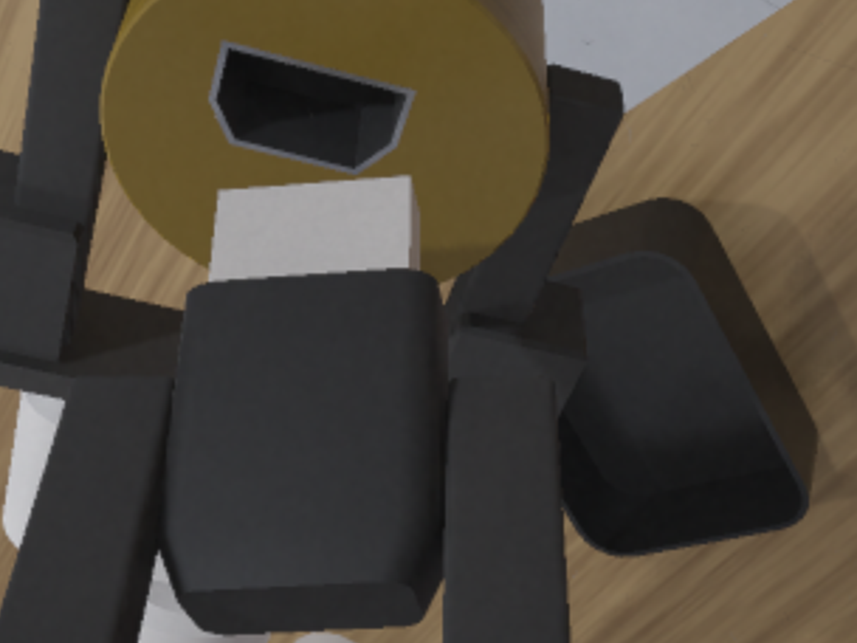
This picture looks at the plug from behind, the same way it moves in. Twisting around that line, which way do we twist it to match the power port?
Clockwise.

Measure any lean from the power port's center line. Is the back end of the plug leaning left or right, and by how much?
Right, 4°

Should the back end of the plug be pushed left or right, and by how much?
Left, 4°

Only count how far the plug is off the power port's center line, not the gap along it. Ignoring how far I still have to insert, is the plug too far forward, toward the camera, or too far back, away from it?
It's too far back.

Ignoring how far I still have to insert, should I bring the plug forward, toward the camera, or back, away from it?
I should bring it forward.

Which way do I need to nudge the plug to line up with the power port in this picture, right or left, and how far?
Left, 4.5 mm

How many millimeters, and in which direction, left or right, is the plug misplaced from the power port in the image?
4.5 mm, right

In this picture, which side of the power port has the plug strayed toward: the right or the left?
It has strayed toward the right.

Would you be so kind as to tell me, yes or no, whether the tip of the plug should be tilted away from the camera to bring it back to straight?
Yes

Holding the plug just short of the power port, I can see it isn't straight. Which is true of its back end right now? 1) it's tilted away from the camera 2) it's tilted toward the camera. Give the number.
1

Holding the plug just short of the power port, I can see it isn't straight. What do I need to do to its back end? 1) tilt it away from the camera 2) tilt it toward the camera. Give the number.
2
